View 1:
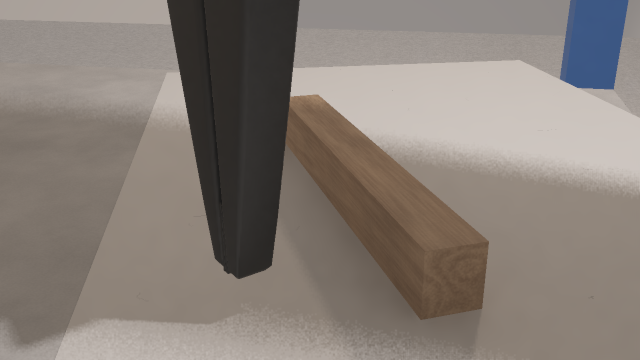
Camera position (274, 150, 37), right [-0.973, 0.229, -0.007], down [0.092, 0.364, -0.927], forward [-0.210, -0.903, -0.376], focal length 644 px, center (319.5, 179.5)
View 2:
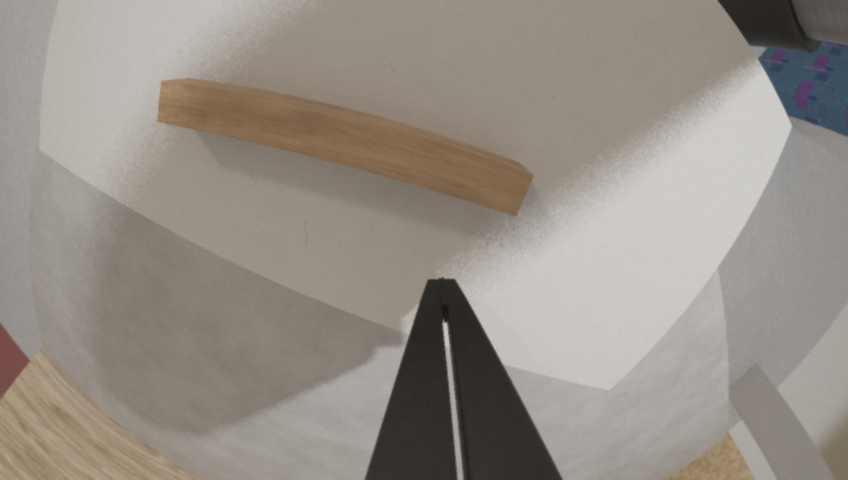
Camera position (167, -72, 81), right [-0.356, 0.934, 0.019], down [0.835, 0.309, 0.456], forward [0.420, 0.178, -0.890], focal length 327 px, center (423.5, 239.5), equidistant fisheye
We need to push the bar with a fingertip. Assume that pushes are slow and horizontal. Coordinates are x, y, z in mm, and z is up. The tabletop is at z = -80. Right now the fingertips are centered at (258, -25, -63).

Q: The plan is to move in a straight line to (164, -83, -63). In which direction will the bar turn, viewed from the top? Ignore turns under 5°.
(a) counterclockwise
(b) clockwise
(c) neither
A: a
